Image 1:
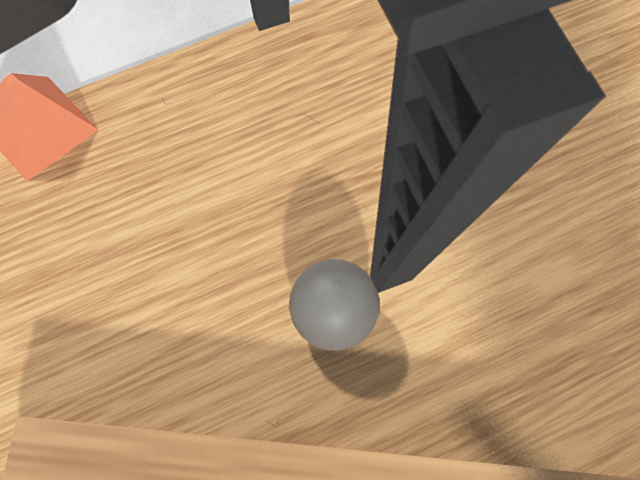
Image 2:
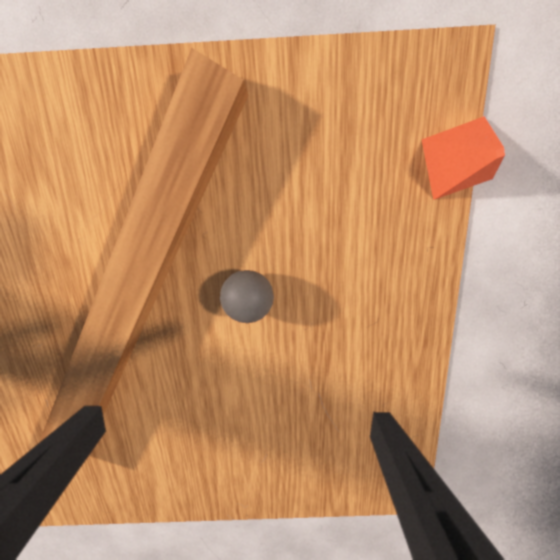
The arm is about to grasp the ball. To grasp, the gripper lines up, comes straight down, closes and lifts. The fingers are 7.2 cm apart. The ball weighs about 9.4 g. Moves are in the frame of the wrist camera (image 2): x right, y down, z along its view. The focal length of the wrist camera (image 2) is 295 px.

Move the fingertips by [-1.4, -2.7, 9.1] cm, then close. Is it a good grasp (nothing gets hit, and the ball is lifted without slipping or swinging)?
Yes

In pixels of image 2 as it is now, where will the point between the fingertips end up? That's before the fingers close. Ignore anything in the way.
[236, 298]

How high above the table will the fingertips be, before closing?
1.8 cm

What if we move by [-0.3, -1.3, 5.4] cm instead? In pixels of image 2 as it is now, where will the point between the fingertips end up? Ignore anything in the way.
[249, 335]

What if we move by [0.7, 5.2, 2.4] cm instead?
[268, 536]

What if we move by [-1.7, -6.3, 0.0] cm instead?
[176, 187]
